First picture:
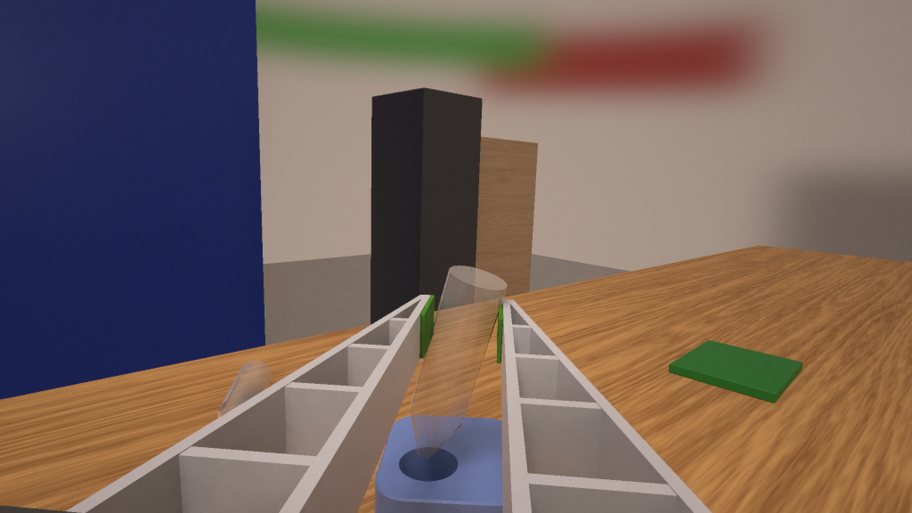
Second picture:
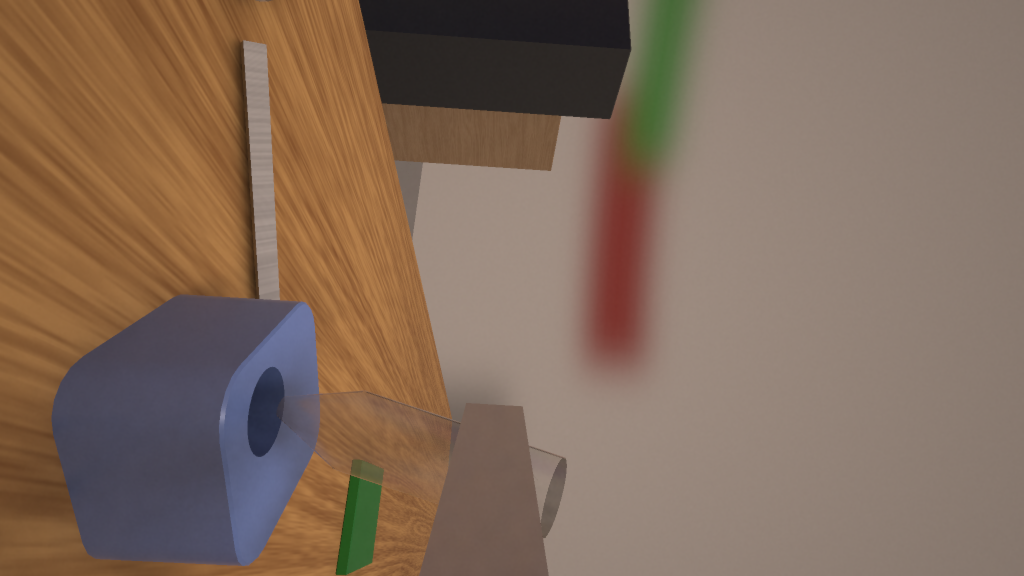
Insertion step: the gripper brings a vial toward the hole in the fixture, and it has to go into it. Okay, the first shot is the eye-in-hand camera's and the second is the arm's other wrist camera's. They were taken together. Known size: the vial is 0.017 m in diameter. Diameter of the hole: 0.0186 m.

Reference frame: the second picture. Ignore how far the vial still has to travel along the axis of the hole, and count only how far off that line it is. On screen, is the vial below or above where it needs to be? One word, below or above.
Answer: above

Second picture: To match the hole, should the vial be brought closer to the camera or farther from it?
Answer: Farther

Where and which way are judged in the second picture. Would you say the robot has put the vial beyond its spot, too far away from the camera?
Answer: No

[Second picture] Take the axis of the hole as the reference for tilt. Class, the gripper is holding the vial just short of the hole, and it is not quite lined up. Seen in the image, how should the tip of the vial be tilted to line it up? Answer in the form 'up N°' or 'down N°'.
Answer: down 15.0°

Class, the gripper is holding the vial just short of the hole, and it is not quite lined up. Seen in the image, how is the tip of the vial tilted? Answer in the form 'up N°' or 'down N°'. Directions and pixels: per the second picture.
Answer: up 15.0°
